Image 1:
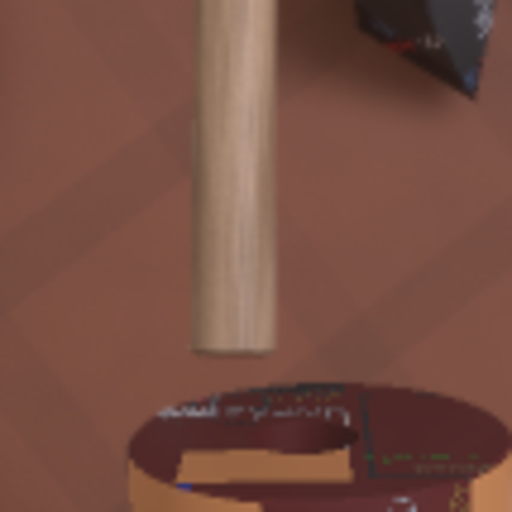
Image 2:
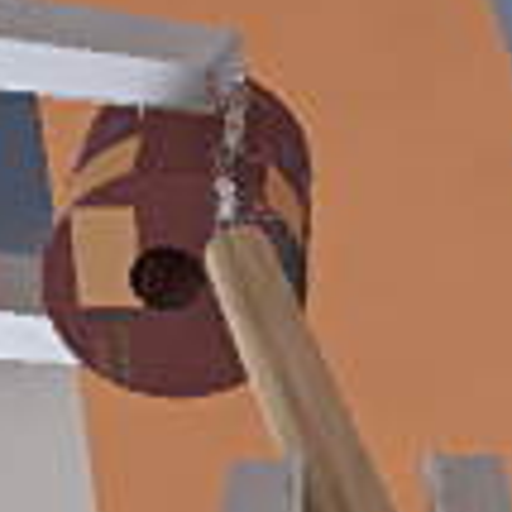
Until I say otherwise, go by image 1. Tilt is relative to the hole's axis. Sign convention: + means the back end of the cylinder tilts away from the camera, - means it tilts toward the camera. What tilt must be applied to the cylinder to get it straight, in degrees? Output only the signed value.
-16
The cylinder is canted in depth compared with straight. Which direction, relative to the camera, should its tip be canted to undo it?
Away from the camera
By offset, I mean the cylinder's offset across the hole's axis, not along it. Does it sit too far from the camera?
Yes.
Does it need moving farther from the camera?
No.
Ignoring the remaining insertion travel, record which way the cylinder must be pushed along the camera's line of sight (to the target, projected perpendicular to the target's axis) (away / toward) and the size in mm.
Toward, 10.9 mm
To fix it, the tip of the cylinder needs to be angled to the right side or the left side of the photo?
It needs to be angled to the right side.
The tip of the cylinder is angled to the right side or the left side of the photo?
It is angled to the left side.
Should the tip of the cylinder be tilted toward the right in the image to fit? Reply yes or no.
yes
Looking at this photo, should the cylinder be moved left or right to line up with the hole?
It should be moved right.
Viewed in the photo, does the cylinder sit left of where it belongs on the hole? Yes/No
Yes
